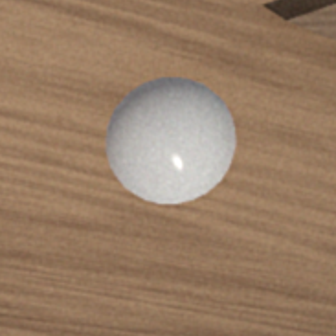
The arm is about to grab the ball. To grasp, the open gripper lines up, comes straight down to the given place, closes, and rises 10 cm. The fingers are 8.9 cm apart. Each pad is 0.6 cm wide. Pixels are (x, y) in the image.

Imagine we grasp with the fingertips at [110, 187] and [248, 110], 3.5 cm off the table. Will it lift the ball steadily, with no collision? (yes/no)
yes
